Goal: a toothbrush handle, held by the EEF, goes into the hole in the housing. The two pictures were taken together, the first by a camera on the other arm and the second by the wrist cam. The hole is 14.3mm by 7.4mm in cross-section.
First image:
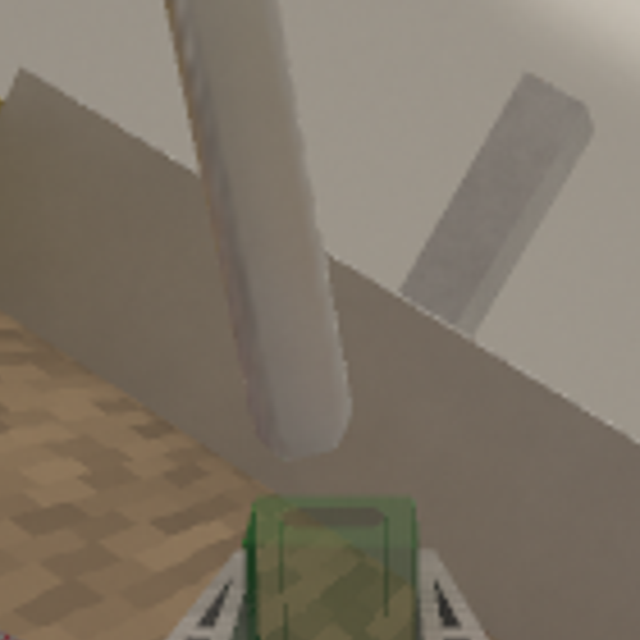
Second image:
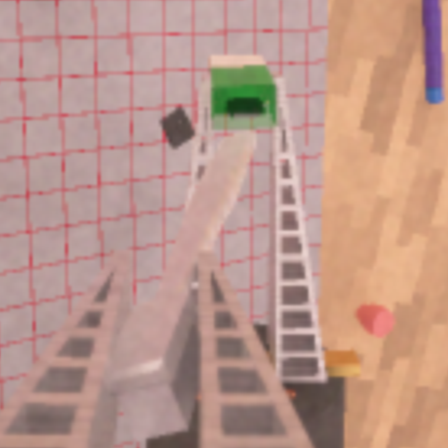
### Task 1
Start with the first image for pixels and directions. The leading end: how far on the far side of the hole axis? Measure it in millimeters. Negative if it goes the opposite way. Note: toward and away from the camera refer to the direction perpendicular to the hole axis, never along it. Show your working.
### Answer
The first image: leading end at x=309, y=451, hole at x=332, y=517
The second image: leading end at x=239, y=138, hole at x=244, y=107
Let g be the gap along the axis, d the offset away from the first image's camera, and s the offset to the right in the first image
s ≈ -2.9 mm
In the first image it looks 8.3 mm out along the axis: 0.92 g + 0.4 d = 8.3
In the second image it looks 9.6 mm out along the axis: 0.25 g - 0.95 d + 0.2 s = 9.6
Solving: g = 12.3 mm, d = -7.5 mm
So: -7.5

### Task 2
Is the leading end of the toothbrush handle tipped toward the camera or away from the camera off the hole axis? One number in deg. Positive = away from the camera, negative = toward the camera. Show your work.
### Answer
If it were straight, the toothbrush handle would be seen about 70° from end-on
It's seen about 73° from end-on
Its rear end leans 73 - 70 = 3° away from the camera, so its leading end points toward the camera
So: -3

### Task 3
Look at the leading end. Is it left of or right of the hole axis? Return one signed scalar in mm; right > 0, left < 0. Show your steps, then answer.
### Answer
Leading end at x=309, y=451, hole at x=332, y=517
Gap along the axis ≈ 12.3 mm
Pushed straight in, it lands at x=311, y=541
Its miss has a component of 22.0 px left
Scale that way ≈ 7.56 px/mm
Offset = 22.0 / 7.56 = 2.9 mm
So: -2.9

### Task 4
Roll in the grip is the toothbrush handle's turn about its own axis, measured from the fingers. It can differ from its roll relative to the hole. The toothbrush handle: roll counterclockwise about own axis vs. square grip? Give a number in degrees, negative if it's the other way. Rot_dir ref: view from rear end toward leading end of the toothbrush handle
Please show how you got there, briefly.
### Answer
Across its leading end, its midline runs from x=280, y=459 to x=338, y=444
Square in the fingers, that would run from x=279, y=456 to x=339, y=447
So it's rolled about 21° counterclockwise
So: 21

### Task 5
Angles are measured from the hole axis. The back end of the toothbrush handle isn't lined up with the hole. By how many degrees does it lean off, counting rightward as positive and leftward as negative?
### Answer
-9°

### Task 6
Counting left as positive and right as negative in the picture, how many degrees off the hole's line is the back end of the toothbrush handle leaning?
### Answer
9°

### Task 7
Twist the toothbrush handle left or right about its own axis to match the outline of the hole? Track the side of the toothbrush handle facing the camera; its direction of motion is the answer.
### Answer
left

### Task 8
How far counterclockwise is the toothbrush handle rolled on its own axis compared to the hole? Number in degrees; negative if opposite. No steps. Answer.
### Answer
19
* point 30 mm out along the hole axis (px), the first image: x=330, y=300
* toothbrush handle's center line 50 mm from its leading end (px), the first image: x=229, y=37
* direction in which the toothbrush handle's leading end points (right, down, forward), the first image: [0.17, 0.95, 0.27]
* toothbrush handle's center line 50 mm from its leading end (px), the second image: x=220, y=183
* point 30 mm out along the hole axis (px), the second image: x=251, y=130
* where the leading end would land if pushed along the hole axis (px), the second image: x=237, y=128
